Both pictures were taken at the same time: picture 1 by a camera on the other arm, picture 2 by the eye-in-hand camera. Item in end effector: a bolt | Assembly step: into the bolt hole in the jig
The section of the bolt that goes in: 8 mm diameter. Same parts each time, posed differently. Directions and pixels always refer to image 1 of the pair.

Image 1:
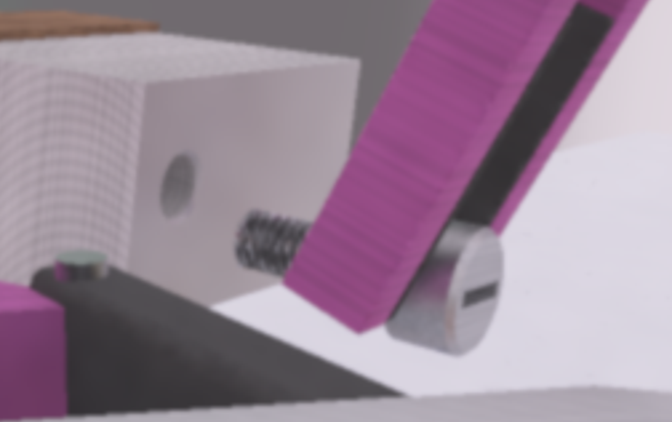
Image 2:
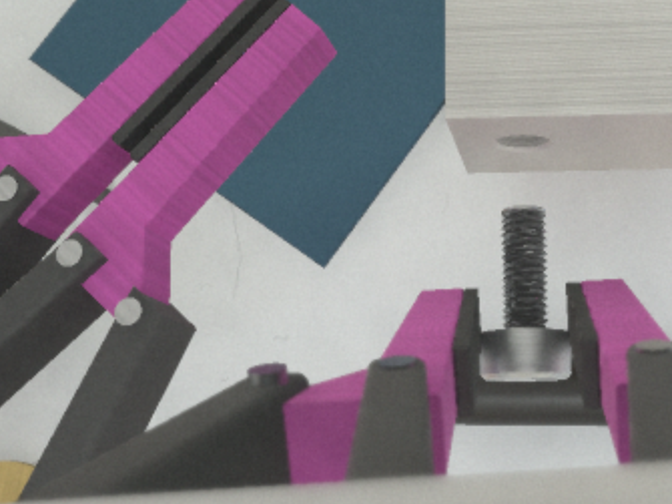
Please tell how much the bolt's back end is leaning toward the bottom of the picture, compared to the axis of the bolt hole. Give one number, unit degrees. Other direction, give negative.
0.4
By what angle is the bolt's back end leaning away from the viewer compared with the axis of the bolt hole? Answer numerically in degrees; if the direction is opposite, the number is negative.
0.2

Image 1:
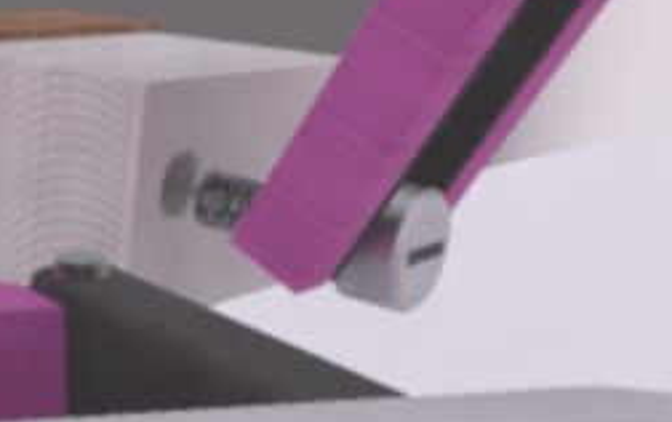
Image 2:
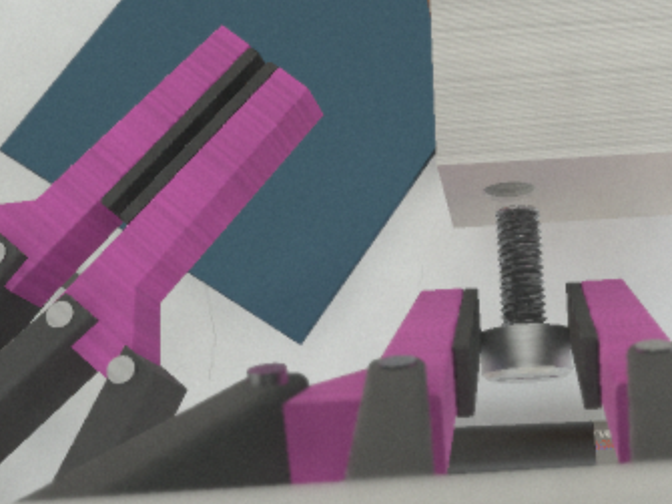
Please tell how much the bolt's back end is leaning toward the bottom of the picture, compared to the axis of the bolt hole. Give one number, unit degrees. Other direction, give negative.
2.0
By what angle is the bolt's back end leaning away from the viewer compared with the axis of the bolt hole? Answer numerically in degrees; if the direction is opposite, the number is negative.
0.4
